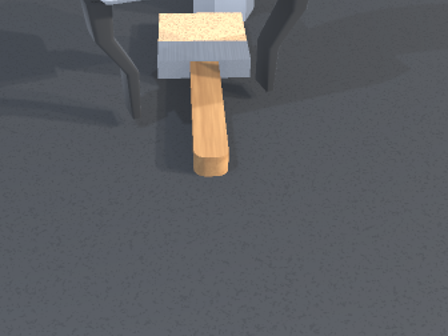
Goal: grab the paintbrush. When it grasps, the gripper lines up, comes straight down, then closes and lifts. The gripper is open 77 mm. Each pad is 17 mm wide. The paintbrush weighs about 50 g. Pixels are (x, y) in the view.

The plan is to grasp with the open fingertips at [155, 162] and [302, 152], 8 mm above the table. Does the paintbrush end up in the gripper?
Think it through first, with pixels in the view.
Way in: clear.
The fingers overlap it by 4 mm from their tips.
Width at the pads: 17 mm
Once gripped, the pads press on it head-on.
Weight: about 50 g
Center of mass: [203, 64], 100 mm horizontally from the middle of where it's gripped
The pads can hold that.
Answer: Yes
